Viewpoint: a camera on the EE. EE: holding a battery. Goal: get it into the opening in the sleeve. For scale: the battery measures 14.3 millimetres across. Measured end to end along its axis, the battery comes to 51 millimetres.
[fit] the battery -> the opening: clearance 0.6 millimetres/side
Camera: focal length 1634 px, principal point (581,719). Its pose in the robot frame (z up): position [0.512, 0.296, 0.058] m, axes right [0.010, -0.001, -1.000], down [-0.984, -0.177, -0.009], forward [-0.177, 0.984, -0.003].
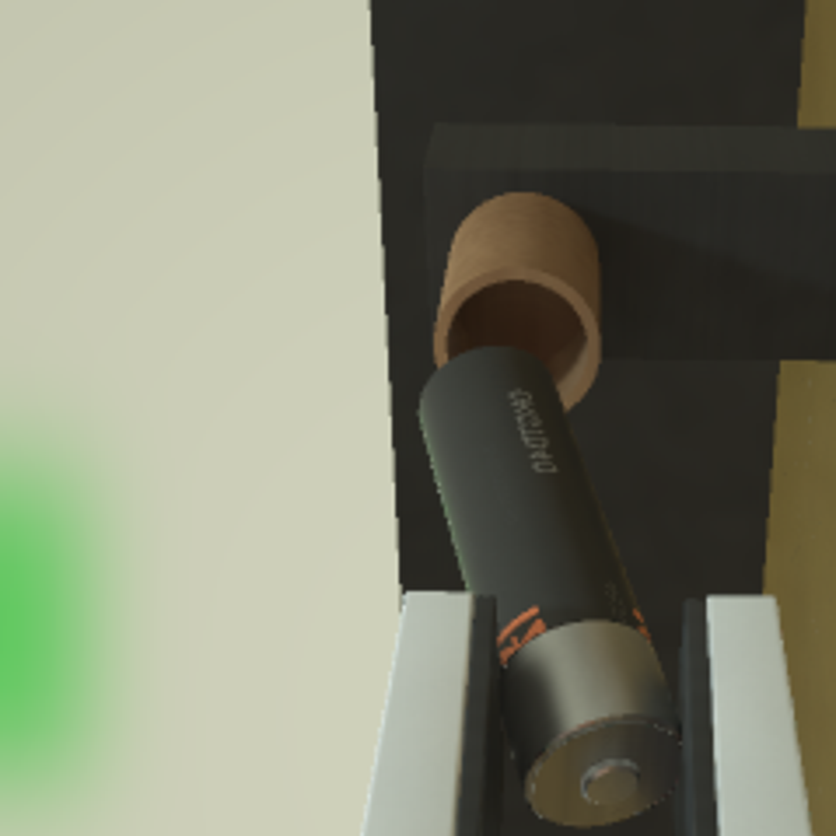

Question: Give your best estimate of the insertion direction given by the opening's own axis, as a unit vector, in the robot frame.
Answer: [0.43, 0.90, 0.00]
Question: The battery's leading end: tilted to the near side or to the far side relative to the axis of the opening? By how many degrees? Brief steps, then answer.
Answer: Leading end at (487,402)
50 mm back along its center line: (608,775)
If it were straight, that would be at (455,679)
The difference has a component of 101.8 px to the far side
At about 10.12 px/mm, that's 101.8 / 10.12 = 10.1 mm
Its tail end leans asin(10.1 / 50) = 12° that way, so its leading end points to the near side
So: 12° to the near side
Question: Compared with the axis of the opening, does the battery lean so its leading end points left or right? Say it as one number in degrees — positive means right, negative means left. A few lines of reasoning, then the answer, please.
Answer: Leading end at (487,402)
50 mm back along its center line: (608,775)
If it were straight, that would be at (455,679)
The difference has a component of 166.4 px right
At about 12.52 px/mm, that's 166.4 / 12.52 = 13.3 mm
Its tail end leans asin(13.3 / 50) = 15° that way, so its leading end points left
So: -15
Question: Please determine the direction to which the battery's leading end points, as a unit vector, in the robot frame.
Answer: [0.61, 0.75, 0.24]
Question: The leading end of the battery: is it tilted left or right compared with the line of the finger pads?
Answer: left
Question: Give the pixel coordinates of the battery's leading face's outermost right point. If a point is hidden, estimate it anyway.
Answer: (555,398)
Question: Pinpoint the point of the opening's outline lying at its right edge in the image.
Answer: (587,356)
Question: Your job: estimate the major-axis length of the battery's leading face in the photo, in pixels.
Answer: 140
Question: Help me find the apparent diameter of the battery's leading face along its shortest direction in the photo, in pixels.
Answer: 109
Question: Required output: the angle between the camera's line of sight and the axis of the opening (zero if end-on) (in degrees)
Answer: 23
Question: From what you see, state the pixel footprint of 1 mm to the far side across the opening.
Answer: 8.6
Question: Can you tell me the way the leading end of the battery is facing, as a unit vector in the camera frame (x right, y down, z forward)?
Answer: [-0.24, -0.74, 0.63]
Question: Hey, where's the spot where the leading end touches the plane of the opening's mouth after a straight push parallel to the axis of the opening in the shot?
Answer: (493,346)
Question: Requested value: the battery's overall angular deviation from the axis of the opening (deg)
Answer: 19
